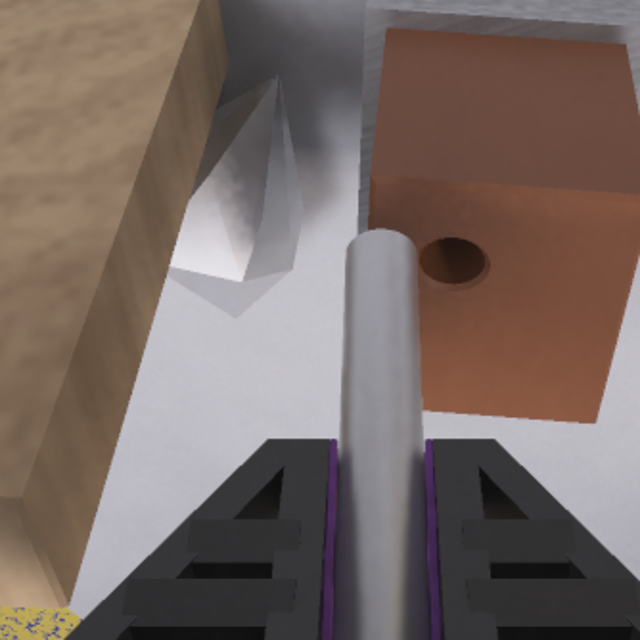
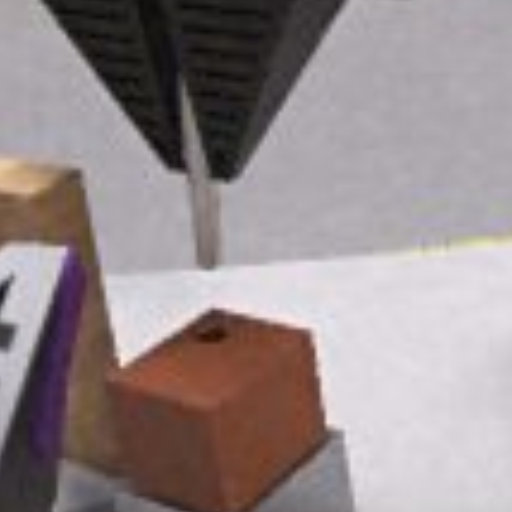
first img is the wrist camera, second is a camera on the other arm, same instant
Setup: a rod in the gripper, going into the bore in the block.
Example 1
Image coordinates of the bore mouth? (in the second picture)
(211, 334)

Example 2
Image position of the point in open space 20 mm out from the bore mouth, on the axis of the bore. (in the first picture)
(449, 405)

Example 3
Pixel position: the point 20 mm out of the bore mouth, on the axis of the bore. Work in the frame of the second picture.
(198, 259)

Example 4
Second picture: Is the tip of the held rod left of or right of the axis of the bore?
right

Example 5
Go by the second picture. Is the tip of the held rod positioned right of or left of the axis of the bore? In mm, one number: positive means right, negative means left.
+2.9

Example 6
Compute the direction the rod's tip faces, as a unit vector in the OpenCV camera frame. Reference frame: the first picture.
[0.00, -0.62, 0.78]

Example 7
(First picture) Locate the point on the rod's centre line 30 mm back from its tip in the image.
(381, 523)

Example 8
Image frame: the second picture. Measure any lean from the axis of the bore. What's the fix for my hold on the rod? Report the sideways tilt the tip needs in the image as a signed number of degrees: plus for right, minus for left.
3°

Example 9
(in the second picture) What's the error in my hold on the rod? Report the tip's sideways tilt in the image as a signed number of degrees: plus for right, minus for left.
-3°

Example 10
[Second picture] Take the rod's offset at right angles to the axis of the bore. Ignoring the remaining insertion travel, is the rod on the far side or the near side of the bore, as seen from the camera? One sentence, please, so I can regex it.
It is on the far side.

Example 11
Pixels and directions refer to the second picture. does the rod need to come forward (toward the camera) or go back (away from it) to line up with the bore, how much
forward, 14.8 mm

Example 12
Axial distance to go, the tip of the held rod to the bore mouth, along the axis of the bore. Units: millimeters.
12.0 mm

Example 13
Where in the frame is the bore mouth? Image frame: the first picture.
(452, 264)

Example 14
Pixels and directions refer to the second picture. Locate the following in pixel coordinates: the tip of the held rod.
(211, 263)

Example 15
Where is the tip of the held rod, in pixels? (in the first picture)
(381, 255)

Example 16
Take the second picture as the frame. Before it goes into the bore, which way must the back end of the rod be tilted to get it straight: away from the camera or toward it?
The back end must be tilted 2° away from the camera.

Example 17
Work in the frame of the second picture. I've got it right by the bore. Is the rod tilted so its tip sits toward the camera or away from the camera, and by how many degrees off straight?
Tip away from the camera, 2°

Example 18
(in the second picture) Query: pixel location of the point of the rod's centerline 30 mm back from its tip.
(199, 151)

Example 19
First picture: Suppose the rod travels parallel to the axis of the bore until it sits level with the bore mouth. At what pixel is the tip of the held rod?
(388, 176)

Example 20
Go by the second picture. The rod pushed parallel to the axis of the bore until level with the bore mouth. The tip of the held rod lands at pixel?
(218, 306)
